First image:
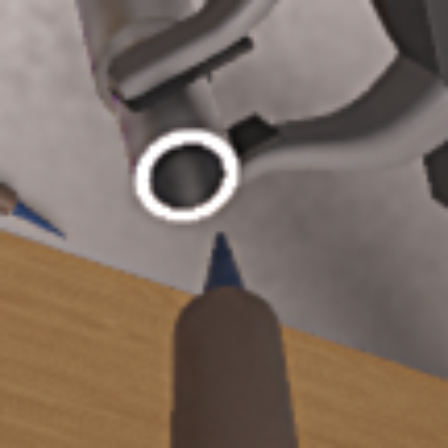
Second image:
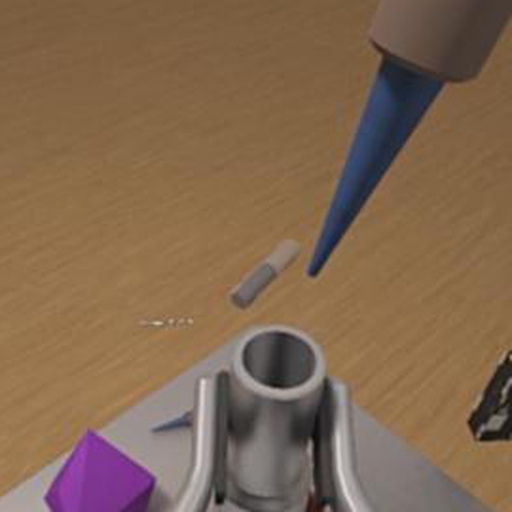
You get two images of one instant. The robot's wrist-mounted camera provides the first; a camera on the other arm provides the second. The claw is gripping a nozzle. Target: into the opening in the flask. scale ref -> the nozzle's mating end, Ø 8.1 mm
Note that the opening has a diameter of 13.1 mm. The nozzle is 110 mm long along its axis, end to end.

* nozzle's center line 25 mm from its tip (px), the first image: [225, 308]
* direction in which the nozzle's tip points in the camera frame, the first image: [0.04, -0.45, 0.89]
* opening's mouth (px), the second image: [279, 358]
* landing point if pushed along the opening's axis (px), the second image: [294, 369]
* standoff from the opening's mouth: 22.1 mm
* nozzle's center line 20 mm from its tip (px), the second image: [371, 154]
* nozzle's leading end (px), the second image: [311, 274]
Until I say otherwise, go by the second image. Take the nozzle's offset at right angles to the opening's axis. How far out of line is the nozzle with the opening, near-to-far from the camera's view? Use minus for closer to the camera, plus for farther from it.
-1.7 mm
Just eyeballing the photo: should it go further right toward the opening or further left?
It should go further left.
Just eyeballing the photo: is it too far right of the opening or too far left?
It's too far right.
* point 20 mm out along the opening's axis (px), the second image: [292, 274]
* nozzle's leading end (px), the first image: [220, 237]
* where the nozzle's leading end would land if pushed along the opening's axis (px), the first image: [195, 159]
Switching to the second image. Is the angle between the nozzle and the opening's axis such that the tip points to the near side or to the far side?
near side
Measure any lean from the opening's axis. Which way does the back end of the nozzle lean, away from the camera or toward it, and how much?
Away from the camera, 8 degrees.
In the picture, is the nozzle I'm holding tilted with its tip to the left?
Yes
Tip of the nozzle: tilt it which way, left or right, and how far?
14° to the right
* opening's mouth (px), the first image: [186, 177]
